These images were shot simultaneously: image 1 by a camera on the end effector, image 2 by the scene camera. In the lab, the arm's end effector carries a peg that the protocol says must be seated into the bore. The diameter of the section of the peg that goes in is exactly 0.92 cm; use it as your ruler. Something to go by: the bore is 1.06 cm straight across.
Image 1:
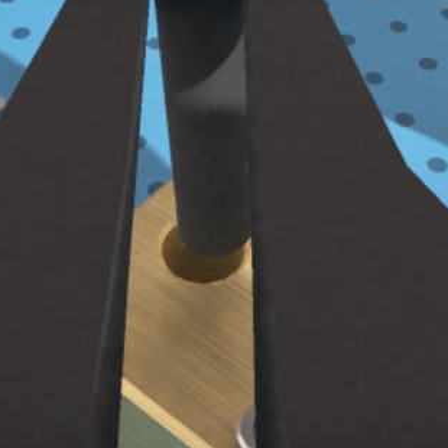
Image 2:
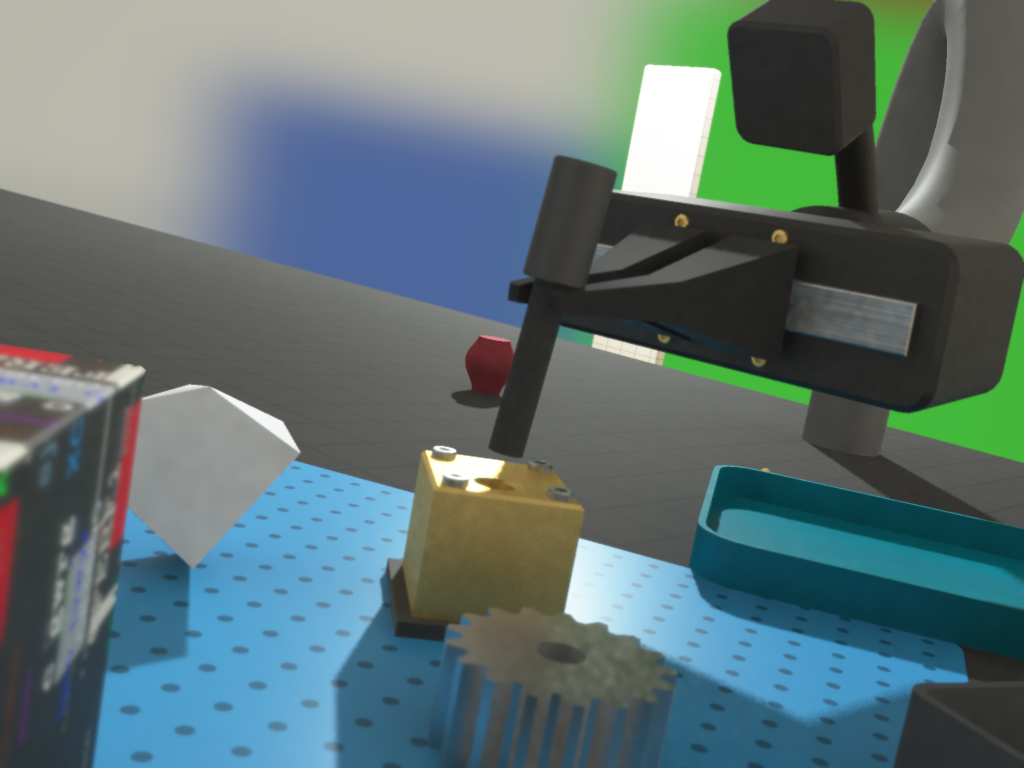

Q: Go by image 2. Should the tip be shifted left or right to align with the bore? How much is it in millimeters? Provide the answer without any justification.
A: 1 mm left

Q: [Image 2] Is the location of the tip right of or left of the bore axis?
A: right

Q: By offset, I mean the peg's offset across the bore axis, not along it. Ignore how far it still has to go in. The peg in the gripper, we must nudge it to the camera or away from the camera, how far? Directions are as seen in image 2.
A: To the camera, 3 mm.

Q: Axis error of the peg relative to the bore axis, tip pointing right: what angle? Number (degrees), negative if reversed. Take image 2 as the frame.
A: -5

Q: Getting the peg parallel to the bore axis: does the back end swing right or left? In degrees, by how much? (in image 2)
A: 5 degrees left

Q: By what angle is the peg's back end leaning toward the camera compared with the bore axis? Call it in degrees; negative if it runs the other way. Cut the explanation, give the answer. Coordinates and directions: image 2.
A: 0

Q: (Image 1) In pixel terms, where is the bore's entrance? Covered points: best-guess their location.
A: (203, 245)

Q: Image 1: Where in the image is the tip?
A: (215, 224)

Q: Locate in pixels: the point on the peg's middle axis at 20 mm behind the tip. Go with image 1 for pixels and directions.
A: (207, 110)

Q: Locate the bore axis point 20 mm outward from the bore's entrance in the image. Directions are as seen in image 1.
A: (206, 132)

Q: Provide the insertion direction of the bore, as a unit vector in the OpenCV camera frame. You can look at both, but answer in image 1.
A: [-0.05, 0.82, 0.57]

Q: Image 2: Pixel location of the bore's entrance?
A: (495, 483)

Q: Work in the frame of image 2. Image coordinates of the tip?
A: (505, 451)

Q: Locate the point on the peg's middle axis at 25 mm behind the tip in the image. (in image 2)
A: (531, 358)

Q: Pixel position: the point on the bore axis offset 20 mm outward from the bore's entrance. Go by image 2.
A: (509, 406)

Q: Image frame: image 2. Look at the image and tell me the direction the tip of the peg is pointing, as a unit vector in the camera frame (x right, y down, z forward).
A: [-0.27, 0.95, 0.15]

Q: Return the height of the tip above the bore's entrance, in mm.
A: 8

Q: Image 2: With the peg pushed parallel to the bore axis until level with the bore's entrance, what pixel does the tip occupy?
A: (500, 481)

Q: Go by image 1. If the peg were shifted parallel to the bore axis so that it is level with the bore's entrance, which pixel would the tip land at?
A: (214, 266)
